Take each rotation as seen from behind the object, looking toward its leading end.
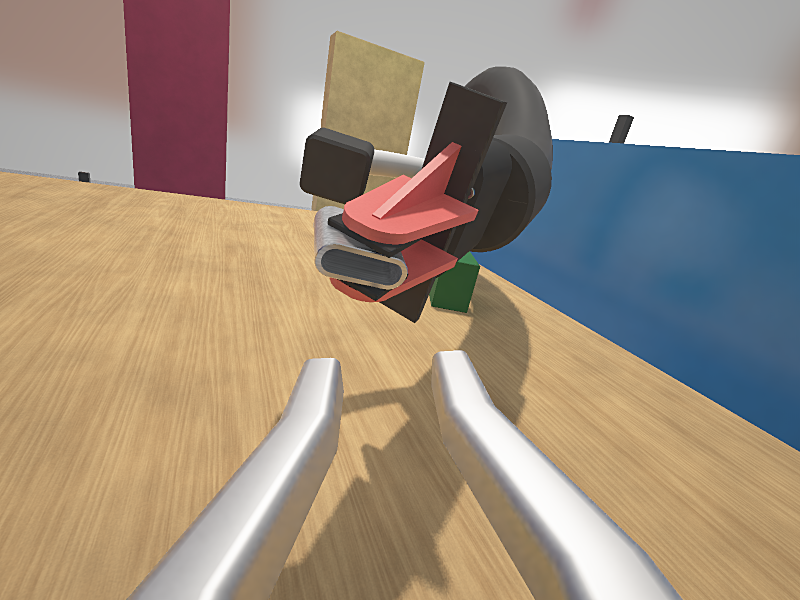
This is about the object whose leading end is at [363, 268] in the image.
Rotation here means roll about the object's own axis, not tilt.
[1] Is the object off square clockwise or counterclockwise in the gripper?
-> counterclockwise
